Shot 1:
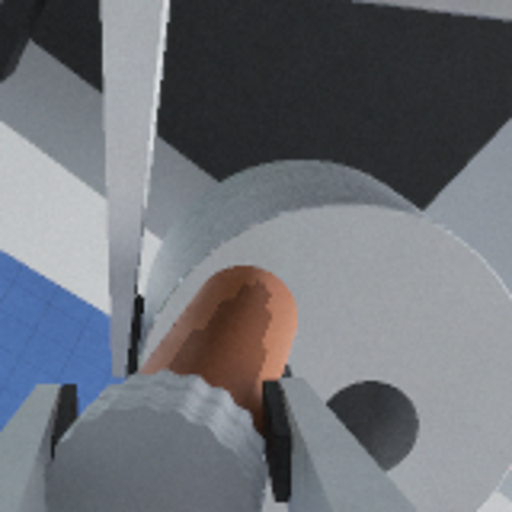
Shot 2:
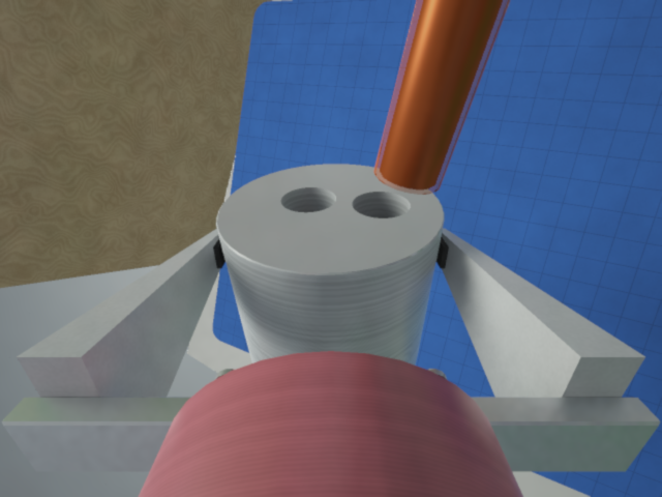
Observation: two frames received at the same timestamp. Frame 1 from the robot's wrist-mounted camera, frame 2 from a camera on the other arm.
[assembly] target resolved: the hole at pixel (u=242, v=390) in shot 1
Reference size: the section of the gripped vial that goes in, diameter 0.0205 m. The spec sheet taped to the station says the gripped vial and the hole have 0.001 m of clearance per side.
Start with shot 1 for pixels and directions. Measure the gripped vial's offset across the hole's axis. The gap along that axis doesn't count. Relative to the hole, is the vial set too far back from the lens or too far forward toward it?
Too far forward toward the lens, 21.1 mm.
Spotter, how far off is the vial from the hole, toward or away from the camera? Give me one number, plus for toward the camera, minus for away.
+21.1 mm
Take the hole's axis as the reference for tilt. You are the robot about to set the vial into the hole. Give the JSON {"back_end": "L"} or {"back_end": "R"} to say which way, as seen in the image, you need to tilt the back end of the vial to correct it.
{"back_end": "R"}
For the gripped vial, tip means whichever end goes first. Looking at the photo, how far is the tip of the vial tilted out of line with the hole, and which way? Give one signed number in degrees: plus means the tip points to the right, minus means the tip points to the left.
11°
